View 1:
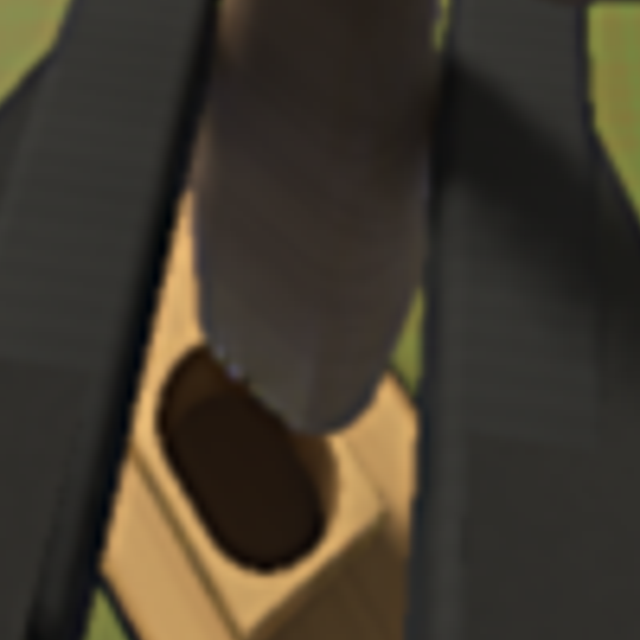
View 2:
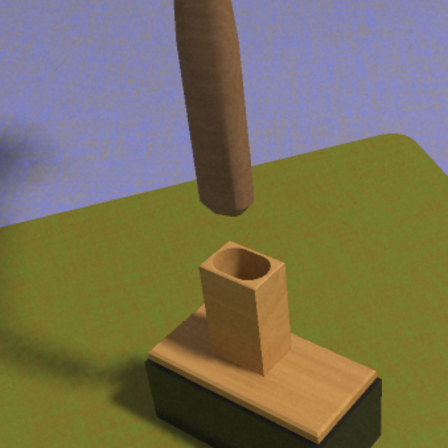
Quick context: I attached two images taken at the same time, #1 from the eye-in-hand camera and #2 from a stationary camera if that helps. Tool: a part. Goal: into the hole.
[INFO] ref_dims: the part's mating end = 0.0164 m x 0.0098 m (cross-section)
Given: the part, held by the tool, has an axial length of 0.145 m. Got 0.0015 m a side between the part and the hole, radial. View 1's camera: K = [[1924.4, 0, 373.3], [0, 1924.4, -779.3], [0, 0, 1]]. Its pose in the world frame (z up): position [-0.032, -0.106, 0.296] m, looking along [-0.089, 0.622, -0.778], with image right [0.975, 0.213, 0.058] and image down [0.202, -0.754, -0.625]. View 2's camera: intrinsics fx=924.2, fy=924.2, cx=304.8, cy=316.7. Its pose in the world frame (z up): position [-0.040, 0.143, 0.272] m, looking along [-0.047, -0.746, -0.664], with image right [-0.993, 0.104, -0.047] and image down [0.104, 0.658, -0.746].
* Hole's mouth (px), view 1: [247, 450]
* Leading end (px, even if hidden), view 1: [288, 341]
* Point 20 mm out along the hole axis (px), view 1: [248, 418]
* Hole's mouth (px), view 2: [241, 263]
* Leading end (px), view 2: [228, 209]
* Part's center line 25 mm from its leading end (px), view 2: [218, 133]
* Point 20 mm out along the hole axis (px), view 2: [235, 210]
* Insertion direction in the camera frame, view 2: [0.05, 0.75, 0.66]
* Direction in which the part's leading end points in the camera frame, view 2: [0.05, 0.75, 0.66]
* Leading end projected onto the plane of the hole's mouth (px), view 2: [236, 275]
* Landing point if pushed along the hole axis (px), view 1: [282, 387]
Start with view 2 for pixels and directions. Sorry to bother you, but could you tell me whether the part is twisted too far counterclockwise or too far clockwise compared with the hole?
Counterclockwise
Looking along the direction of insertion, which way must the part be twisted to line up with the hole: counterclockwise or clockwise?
clockwise
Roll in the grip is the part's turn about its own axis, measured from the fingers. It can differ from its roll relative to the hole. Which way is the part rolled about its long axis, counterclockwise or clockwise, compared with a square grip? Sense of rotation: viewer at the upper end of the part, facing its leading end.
Clockwise
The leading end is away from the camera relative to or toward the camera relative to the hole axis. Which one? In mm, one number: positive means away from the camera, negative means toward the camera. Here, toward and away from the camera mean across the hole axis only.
-5.3
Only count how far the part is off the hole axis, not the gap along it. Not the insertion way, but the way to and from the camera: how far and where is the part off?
5.3 mm too close to the camera
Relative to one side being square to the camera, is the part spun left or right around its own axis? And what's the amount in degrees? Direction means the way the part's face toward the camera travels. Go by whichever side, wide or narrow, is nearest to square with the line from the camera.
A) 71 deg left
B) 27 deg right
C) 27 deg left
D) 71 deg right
C
